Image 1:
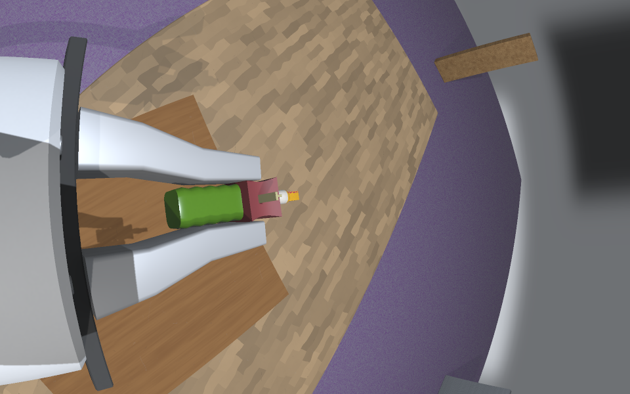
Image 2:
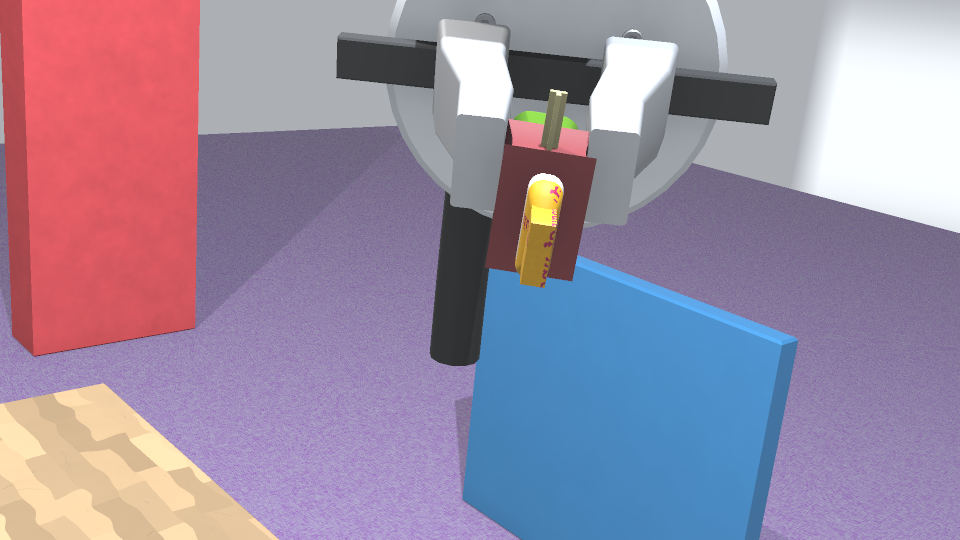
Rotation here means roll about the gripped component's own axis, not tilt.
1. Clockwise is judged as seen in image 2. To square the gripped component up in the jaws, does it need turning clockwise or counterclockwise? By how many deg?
3° counterclockwise

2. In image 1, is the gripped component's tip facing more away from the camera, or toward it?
Away
